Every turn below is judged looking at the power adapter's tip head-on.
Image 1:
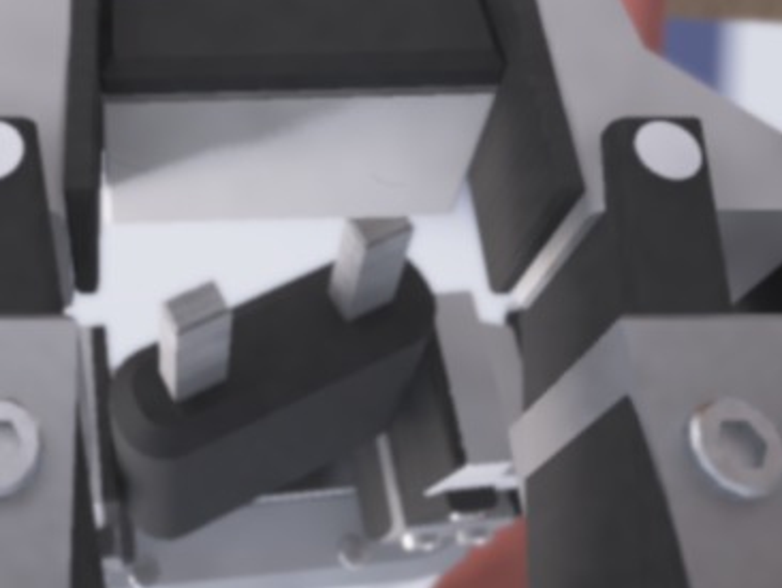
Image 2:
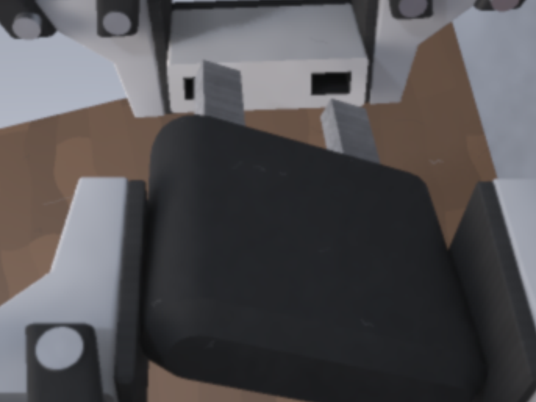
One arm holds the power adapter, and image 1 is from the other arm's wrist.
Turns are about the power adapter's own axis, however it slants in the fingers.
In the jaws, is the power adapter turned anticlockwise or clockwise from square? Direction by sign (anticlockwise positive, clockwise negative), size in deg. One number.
+19

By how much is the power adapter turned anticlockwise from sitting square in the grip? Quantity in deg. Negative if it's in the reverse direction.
+19
